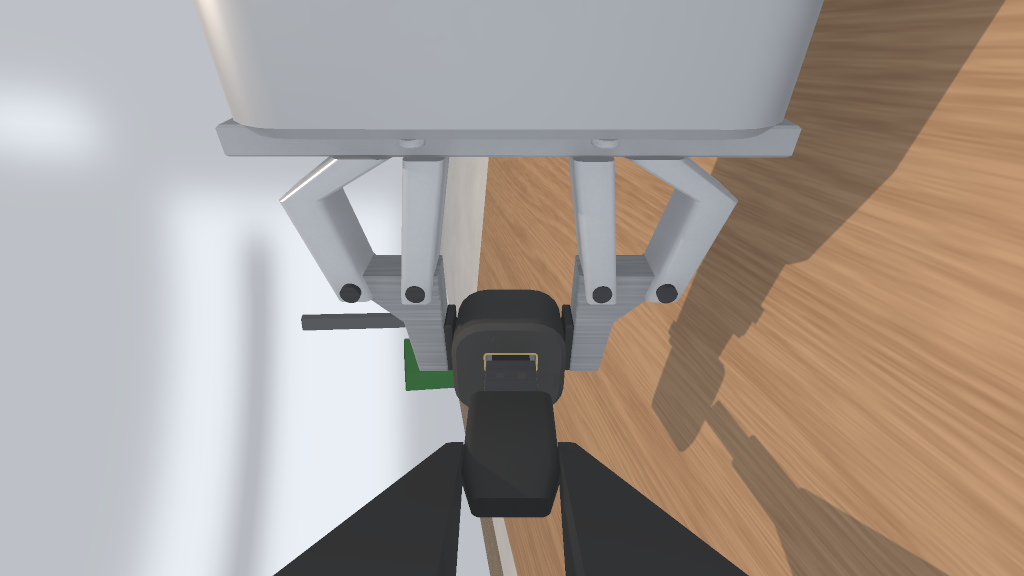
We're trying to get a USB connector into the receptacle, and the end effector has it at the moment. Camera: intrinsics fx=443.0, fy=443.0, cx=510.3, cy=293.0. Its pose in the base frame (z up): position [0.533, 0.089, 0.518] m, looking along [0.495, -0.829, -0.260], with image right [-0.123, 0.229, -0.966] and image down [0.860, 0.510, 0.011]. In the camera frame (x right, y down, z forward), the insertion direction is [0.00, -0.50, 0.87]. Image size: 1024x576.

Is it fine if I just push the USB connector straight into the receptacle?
Yes. It's lined up and straight, so push it straight in.
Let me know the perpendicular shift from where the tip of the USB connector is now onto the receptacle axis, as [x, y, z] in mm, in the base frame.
[0.0, 0.0, 0.0]
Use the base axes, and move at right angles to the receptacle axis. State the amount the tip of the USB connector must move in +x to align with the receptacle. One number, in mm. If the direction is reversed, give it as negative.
0.0
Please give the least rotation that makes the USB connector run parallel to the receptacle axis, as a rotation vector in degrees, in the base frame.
[0, 0, 0]
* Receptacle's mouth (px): (510, 362)
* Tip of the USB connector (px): (510, 367)
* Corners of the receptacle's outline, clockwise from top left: (485, 354), (536, 354), (535, 370), (486, 370)
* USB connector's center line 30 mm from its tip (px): (510, 470)
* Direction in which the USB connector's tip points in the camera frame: [0.00, -0.50, 0.87]
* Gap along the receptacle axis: 1.8 mm
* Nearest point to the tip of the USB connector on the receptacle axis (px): (510, 367)
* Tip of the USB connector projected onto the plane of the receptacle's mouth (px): (510, 362)
